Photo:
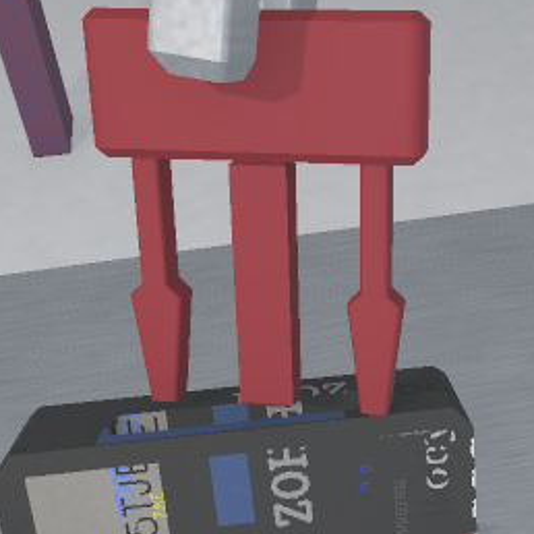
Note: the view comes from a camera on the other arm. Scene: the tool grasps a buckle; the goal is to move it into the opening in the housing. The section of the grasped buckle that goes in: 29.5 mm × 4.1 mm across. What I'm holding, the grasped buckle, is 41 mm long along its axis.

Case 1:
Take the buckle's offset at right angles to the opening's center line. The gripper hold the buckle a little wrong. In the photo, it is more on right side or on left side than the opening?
Right side
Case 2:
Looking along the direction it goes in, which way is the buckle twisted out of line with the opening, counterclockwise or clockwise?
It's twisted 15° clockwise out of line.
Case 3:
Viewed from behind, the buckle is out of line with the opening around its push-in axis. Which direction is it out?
Clockwise
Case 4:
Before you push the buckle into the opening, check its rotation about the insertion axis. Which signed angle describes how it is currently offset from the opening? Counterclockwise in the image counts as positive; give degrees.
-15°
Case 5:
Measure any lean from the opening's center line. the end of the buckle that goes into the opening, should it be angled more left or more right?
right
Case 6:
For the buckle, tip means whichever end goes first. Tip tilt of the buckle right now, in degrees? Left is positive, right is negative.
+4°
